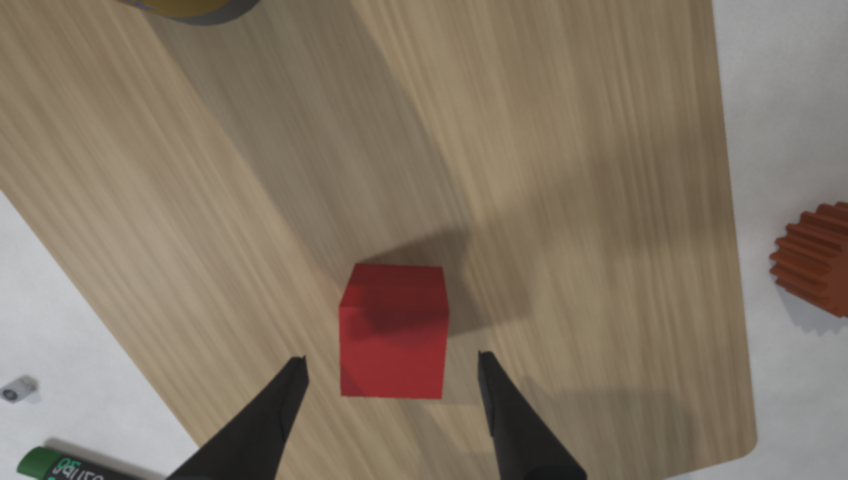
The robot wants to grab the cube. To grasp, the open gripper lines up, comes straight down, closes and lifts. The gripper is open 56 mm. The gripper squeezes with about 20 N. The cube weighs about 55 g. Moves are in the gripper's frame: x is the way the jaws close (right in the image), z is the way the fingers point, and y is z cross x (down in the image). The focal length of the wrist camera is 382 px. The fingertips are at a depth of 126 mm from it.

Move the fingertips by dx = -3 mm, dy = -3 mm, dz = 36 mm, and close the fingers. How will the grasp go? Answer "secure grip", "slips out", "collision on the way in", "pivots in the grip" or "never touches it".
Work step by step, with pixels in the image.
Open fingertips: (321, 306) and (456, 302)
Their height above the table: 18 mm
Way in: clear.
The fingers overlap it by 21 mm from their tips.
Width at the pads: 39 mm
Once gripped, the pads press on it head-on.
Weight: about 55 g
Center of mass: (395, 326), 10 mm horizontally from the middle of where it's gripped
The pads can hold that.
Answer: secure grip
